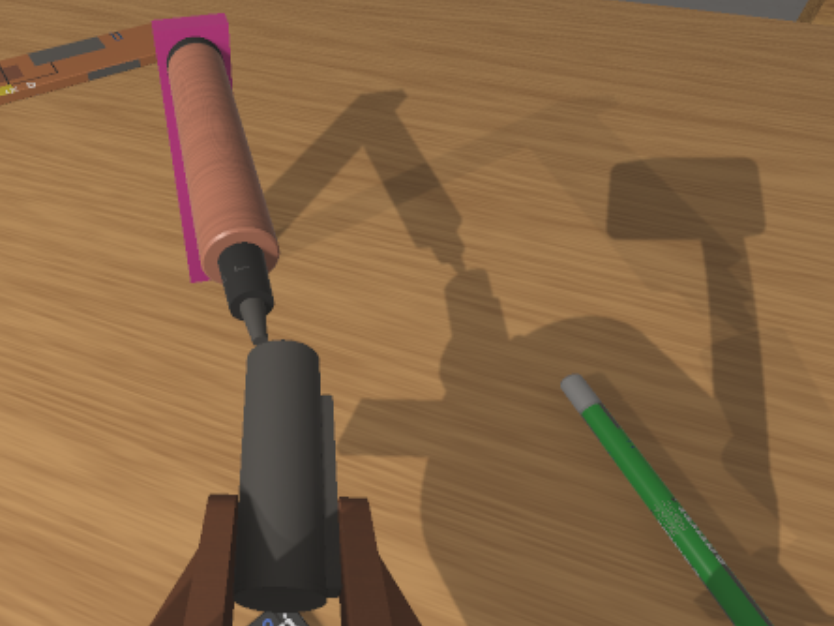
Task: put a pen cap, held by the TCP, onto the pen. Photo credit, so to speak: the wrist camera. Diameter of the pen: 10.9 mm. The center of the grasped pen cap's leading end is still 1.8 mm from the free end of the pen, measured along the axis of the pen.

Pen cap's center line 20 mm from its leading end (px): (281, 449)
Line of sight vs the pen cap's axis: 56.8 degrees
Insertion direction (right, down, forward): [-0.19, -0.69, 0.70]
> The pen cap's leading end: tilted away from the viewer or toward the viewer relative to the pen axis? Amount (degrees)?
1.5 degrees toward
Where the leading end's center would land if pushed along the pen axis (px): (281, 353)
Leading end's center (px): (283, 359)
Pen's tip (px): (260, 341)
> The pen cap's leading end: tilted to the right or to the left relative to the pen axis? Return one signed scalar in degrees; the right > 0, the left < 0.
+13.0
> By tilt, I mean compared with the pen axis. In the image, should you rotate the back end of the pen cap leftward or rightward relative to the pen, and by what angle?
Rightward, 13.0°
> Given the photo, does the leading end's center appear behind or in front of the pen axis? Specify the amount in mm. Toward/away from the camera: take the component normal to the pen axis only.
5.7 mm behind
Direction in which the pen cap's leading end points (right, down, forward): [0.03, -0.74, 0.67]
